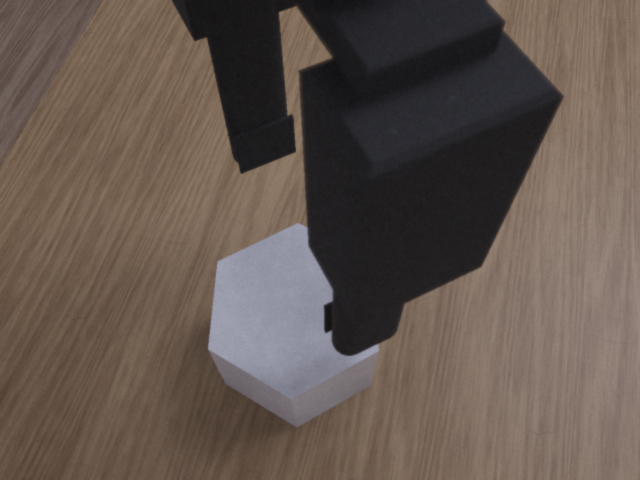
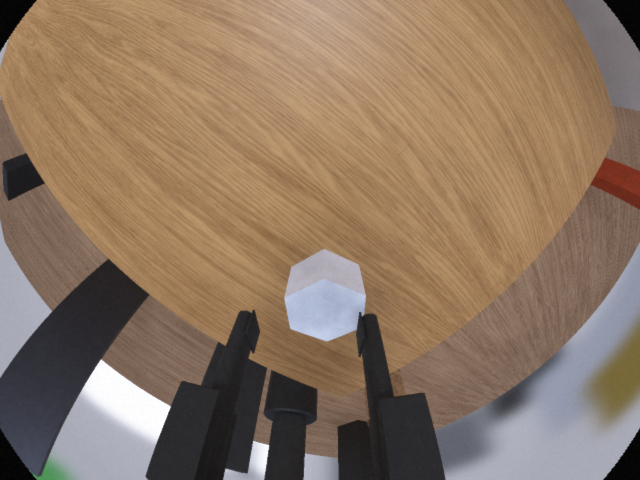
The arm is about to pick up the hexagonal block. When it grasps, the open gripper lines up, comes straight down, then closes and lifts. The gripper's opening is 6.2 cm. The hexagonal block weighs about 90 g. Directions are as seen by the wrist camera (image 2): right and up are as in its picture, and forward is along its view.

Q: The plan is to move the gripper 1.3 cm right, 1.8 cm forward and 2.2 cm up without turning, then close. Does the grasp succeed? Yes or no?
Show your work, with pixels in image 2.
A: Open fingertips: [280, 282] and [372, 283]
Their height above the table: 3.2 cm
Way in: clear.
The fingers overlap it by 0.6 cm from their tips.
Width at the pads: 5.4 cm
Once gripped, the pads press on it head-on.
Weight: about 90 g
Center of mass: [325, 296], 2.1 cm horizontally from the middle of where it's gripped
The pads can hold that.
Answer: Yes
